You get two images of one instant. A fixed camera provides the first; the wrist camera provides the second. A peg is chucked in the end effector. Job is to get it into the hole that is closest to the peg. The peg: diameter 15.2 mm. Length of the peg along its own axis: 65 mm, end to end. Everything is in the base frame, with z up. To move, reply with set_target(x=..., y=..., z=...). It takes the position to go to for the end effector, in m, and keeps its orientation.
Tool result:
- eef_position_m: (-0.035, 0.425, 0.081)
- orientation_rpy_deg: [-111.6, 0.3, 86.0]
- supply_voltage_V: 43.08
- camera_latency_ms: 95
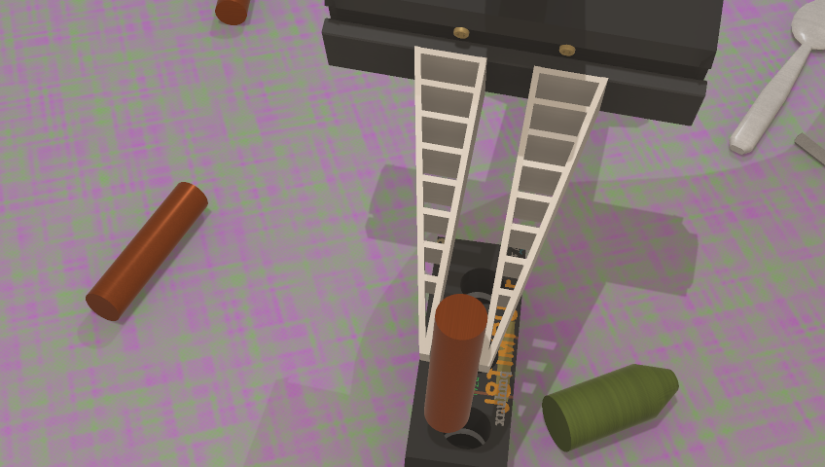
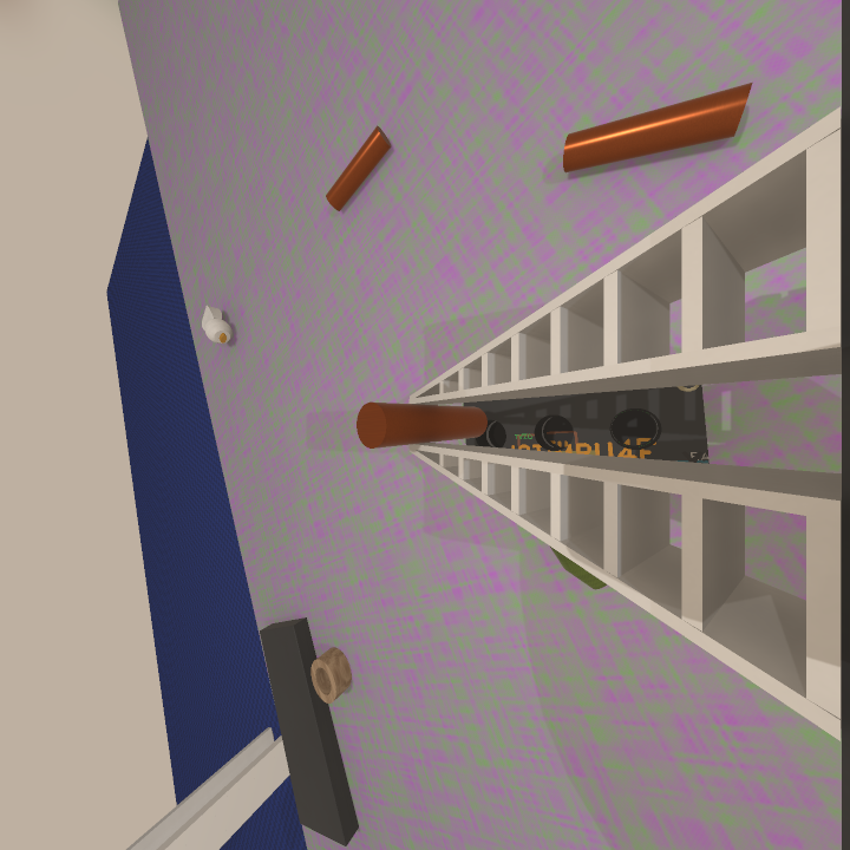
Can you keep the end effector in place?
set_target(x=-0.035, y=0.425, z=0.081)
